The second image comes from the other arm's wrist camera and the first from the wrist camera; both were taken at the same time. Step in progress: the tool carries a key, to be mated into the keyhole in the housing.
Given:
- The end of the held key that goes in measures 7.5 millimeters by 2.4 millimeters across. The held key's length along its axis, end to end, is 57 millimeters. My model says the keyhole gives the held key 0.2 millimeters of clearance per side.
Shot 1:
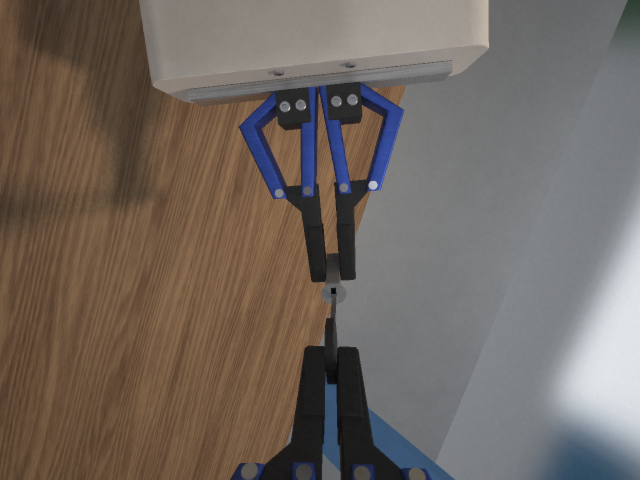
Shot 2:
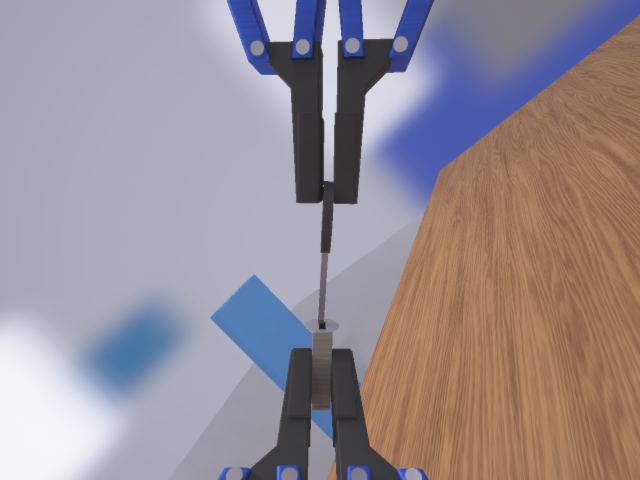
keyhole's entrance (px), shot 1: (333, 293)
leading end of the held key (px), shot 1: (335, 297)
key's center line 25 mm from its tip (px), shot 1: (333, 324)
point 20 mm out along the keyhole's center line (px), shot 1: (333, 318)
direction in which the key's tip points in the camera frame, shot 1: [0.07, -0.37, 0.93]
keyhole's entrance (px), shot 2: (322, 325)
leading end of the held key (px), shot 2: (320, 321)
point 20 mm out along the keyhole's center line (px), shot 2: (323, 277)
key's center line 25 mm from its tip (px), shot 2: (324, 263)
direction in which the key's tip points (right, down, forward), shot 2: [-0.05, 0.96, 0.28]
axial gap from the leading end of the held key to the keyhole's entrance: 0.7 mm
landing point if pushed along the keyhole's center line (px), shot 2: (320, 323)
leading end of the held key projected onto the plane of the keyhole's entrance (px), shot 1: (335, 296)
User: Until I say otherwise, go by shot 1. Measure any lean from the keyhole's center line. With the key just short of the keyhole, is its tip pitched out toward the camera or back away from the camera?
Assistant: Back away from the camera
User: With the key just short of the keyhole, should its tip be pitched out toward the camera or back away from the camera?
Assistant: Out toward the camera
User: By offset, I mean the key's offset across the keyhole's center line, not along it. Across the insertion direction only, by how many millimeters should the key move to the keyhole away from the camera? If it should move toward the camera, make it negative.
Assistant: -1.7 mm
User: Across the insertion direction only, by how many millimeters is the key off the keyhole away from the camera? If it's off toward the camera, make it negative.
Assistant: +1.7 mm
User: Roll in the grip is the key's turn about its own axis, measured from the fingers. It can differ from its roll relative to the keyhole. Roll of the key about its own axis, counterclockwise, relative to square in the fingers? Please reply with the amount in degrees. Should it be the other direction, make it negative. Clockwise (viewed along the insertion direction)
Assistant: 6
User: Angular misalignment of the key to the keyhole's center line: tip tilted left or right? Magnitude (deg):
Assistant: 2 deg right
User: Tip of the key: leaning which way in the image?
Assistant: Right
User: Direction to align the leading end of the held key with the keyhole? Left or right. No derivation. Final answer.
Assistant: left
